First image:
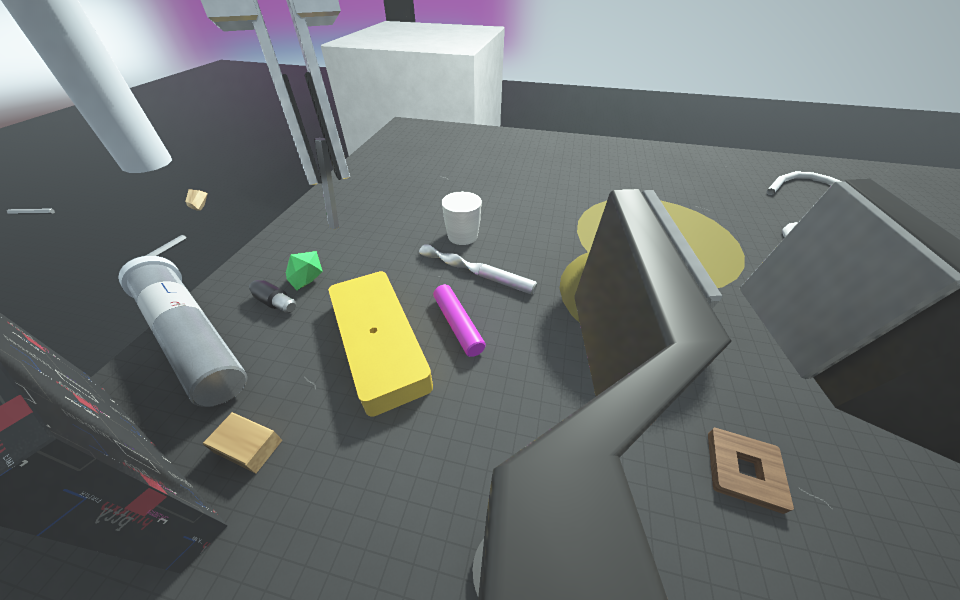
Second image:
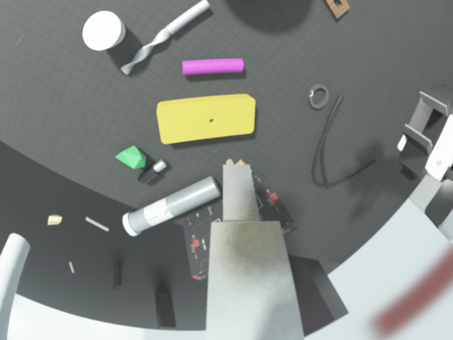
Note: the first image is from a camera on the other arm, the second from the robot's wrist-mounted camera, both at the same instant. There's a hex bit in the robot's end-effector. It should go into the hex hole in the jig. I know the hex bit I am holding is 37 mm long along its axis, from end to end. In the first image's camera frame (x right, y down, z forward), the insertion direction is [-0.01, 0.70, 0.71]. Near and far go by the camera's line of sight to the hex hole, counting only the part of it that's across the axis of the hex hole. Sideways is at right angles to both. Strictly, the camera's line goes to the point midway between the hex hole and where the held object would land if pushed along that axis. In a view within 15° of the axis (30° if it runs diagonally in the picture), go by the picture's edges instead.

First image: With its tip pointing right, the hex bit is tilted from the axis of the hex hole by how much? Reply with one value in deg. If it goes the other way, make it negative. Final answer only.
-9
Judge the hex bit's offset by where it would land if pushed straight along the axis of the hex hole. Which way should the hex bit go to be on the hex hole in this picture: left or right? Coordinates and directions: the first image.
right
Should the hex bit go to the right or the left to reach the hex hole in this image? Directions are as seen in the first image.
The right
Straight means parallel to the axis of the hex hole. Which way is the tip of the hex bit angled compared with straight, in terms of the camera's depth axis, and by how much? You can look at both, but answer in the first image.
Toward the camera, 5°
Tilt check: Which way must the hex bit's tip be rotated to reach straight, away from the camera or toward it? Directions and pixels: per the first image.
The tip must be rotated 5° away from the camera.
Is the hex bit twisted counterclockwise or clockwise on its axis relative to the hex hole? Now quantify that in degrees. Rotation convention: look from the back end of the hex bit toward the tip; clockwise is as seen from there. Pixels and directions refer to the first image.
Can't tell exactly from this view: somewhere between 24° clockwise and 15° counterclockwise. A closer look or another angle would help.
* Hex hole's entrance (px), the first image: (373, 330)
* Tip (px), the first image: (334, 227)
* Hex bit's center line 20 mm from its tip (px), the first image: (327, 182)
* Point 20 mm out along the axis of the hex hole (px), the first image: (365, 306)
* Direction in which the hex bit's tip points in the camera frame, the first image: [-0.11, 0.79, 0.60]
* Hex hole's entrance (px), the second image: (211, 121)
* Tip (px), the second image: (229, 162)
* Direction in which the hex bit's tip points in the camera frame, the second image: [-0.16, -0.43, 0.89]
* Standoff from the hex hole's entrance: 70.1 mm
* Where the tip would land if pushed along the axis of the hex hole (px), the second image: (209, 123)
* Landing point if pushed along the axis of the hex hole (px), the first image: (368, 329)
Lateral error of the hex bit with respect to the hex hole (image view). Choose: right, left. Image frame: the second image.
Left
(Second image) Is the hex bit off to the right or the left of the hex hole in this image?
The left
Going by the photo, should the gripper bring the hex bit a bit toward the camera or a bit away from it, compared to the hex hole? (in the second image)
A bit toward the camera, 1.6 mm.
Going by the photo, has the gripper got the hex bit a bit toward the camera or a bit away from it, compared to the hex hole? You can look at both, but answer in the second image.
A bit away from the camera, 1.6 mm.
